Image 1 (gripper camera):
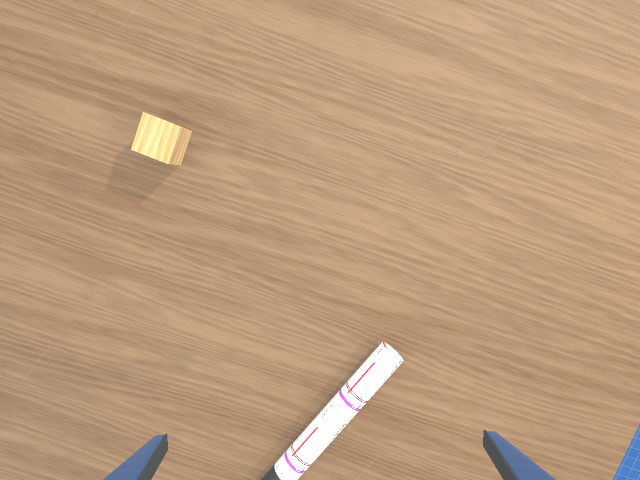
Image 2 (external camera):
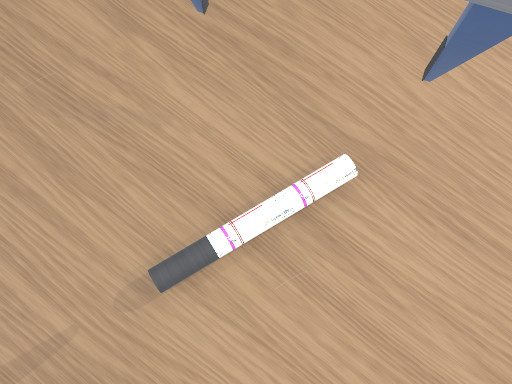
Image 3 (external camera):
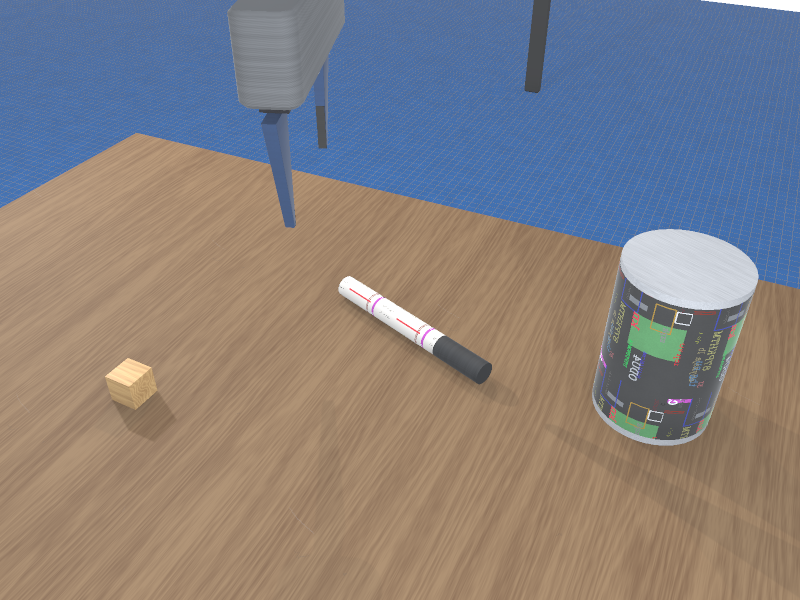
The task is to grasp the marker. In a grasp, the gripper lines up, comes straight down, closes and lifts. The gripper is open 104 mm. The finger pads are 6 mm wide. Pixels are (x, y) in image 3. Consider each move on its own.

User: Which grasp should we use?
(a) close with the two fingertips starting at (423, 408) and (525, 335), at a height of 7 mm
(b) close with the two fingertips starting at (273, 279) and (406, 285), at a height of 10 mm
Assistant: (a)

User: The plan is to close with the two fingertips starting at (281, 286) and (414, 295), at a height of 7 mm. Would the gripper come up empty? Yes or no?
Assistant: Yes

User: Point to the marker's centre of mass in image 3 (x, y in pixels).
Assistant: (410, 326)

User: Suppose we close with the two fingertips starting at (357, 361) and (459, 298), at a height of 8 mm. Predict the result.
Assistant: It's held firmly, and lifts cleanly.

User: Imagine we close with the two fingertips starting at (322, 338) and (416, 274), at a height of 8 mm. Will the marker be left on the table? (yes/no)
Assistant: no
